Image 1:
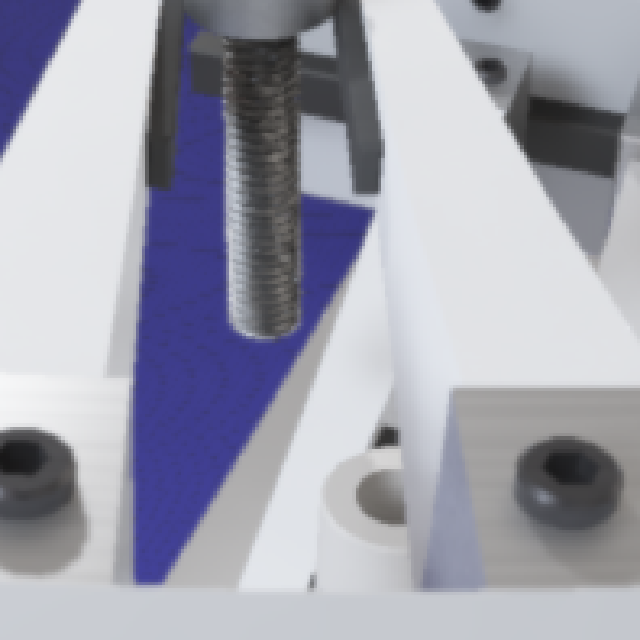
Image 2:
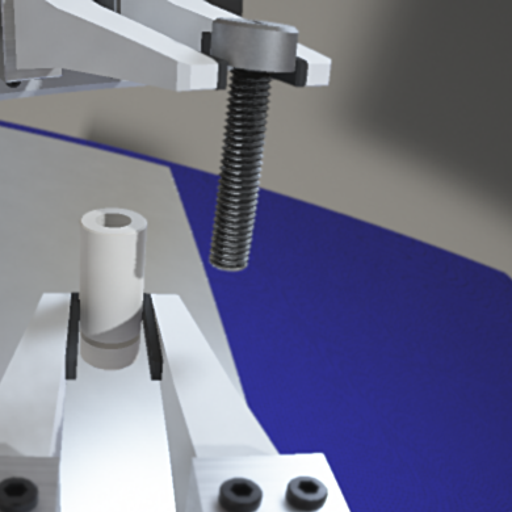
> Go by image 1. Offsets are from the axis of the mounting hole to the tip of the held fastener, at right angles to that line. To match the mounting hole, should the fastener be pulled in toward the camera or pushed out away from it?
Pulled in

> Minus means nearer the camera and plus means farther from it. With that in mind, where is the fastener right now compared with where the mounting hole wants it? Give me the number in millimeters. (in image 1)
+27 mm

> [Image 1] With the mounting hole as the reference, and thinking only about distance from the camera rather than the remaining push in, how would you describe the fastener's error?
Further from the camera than the target

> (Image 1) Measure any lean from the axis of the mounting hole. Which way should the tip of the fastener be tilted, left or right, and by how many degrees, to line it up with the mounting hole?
Left, 2 degrees

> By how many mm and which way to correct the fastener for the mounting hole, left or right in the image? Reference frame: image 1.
15 mm right

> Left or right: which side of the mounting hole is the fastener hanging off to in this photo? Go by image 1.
left

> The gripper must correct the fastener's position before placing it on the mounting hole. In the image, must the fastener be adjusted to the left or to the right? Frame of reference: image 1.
To the right
